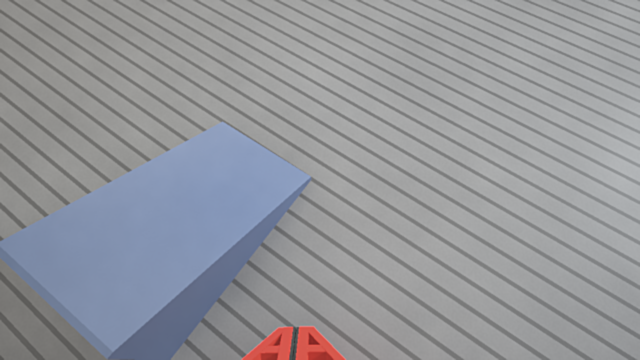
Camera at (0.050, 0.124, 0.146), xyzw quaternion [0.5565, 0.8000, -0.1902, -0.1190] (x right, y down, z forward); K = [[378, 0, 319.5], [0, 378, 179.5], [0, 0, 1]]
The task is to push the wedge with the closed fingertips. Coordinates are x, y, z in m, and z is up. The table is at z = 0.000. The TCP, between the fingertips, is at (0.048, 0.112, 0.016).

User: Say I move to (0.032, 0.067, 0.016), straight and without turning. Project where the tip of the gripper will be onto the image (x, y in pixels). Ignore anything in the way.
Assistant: (196, 247)

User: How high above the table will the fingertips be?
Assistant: 0.016 m

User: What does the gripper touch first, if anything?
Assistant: The wedge
